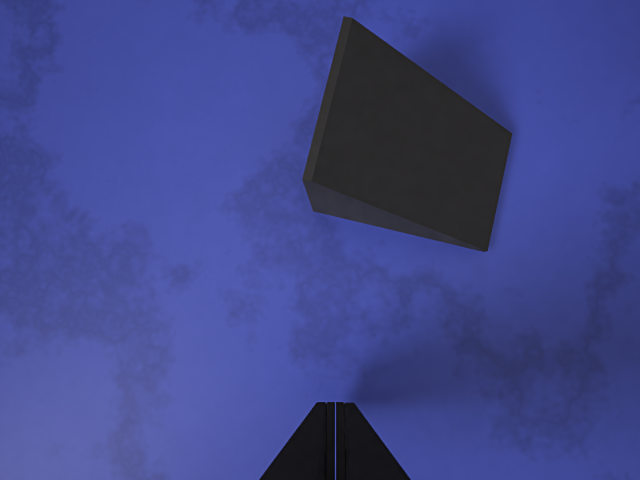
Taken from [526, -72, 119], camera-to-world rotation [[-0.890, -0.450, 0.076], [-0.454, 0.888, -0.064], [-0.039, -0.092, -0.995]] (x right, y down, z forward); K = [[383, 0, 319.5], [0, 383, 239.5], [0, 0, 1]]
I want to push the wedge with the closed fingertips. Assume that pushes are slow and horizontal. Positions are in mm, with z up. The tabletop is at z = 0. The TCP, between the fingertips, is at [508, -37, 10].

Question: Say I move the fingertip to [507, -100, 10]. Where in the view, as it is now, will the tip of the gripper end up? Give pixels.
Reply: [438, 216]

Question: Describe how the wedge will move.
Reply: It slides, and turns counterclockwise by about 20° (seen from above).
